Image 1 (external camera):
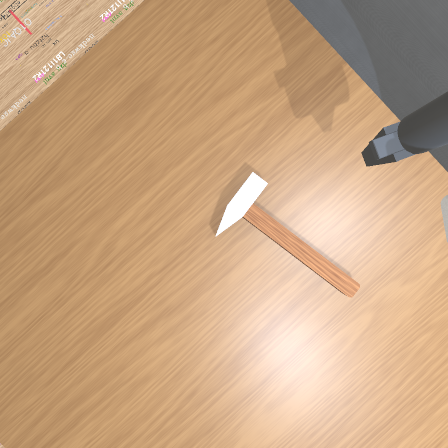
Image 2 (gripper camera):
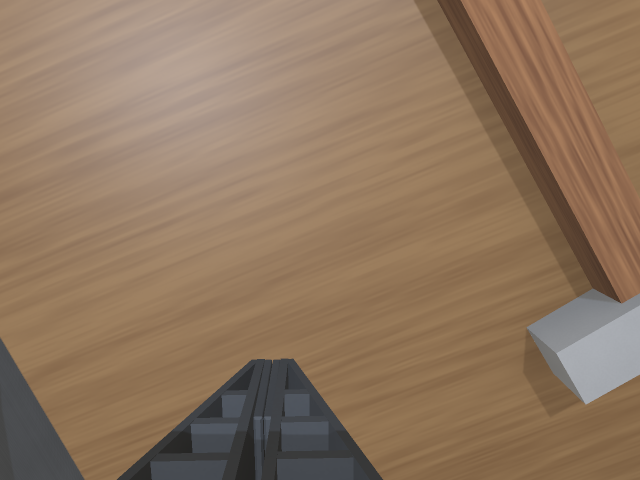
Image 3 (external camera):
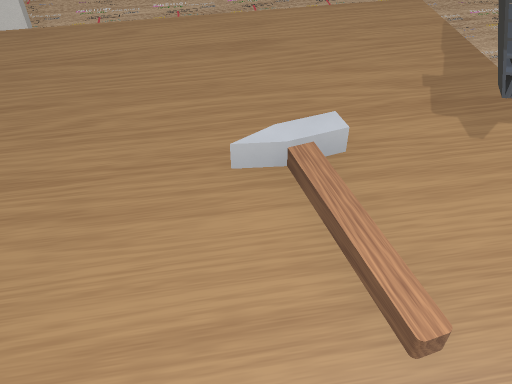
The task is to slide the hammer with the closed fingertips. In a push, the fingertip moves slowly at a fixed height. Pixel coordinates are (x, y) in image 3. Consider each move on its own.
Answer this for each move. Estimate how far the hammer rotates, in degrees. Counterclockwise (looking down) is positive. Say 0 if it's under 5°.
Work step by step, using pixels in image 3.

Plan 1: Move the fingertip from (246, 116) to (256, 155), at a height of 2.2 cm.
Center of mass: (303, 149)
Looking along the push, its line passes 4.2 cm right of the center of mass.
Pushing on the right turns it counterclockwise.
Answer: 27

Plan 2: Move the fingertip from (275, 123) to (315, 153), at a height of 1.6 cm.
Center of mass: (303, 149)
Looking along the push, its line passes 0.2 cm left of the center of mass.
That leaves almost no lever to turn it.
Answer: 0
